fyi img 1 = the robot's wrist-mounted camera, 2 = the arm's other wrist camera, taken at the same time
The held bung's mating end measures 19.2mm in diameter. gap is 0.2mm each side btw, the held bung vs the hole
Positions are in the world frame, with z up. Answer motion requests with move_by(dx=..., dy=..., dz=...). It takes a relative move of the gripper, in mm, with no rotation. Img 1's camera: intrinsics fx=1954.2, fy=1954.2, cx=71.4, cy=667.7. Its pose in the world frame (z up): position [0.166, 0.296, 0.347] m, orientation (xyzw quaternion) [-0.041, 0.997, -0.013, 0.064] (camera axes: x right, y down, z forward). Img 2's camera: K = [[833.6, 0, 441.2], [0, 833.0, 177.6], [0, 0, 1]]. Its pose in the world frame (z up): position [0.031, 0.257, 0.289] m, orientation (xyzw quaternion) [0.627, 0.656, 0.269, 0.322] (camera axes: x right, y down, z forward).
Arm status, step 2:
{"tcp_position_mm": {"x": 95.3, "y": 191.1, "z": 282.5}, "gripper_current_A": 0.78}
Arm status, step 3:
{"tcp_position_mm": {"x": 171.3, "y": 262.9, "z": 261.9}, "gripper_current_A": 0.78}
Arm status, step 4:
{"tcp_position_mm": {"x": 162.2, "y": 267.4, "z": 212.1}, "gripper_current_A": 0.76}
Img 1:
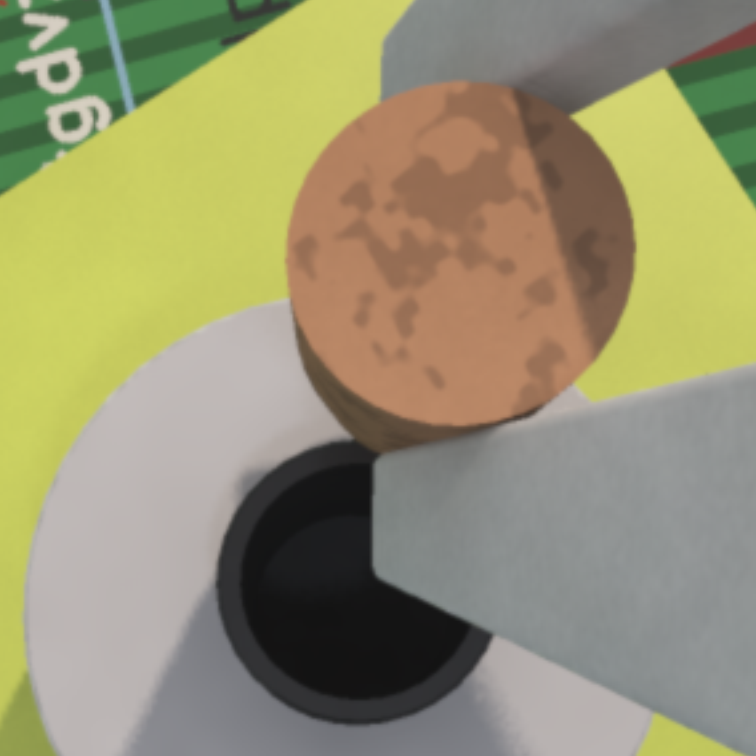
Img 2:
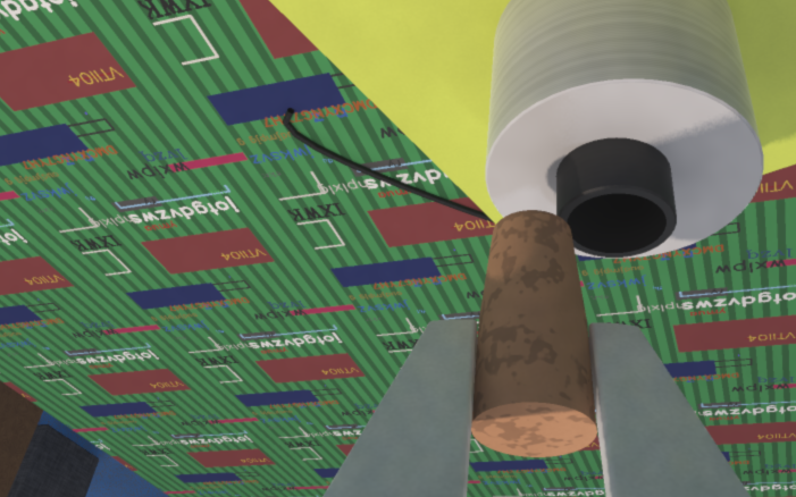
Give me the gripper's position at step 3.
{"x": 171.3, "y": 262.9, "z": 261.9}
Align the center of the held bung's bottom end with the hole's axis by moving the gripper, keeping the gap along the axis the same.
move_by(dx=3.0, dy=17.0, dz=0.0)
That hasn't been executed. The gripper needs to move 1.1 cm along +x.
move_by(dx=11.0, dy=0.0, dz=0.0)
